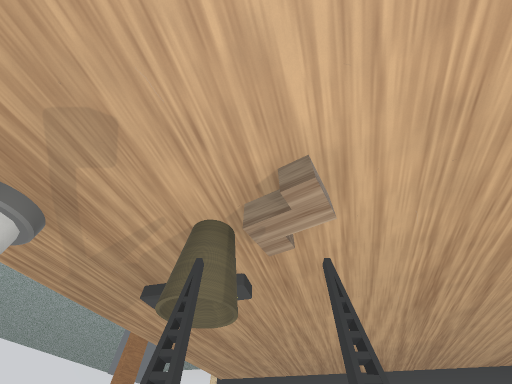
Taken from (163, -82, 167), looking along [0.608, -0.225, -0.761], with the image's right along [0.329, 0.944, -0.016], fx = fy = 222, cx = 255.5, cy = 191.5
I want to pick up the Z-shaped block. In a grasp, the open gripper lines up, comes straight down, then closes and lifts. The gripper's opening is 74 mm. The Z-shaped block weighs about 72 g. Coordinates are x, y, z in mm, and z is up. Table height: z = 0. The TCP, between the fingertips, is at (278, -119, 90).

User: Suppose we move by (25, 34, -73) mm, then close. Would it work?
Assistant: Yes

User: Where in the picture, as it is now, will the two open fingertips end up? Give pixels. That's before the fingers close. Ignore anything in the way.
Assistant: (265, 198) and (348, 197)

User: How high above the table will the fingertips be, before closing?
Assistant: 17 mm

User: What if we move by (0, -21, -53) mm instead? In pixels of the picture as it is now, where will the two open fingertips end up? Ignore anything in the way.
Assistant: (192, 208) and (282, 207)

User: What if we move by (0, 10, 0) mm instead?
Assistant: (218, 258) and (340, 258)

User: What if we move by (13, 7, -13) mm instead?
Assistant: (225, 252) and (332, 252)

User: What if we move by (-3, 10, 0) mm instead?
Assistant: (215, 255) and (339, 255)

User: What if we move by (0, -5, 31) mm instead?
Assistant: (183, 314) and (326, 315)

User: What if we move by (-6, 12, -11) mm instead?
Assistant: (219, 237) and (338, 237)

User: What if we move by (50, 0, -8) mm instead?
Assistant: (235, 286) and (330, 286)

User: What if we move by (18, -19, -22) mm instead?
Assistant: (198, 252) and (295, 252)
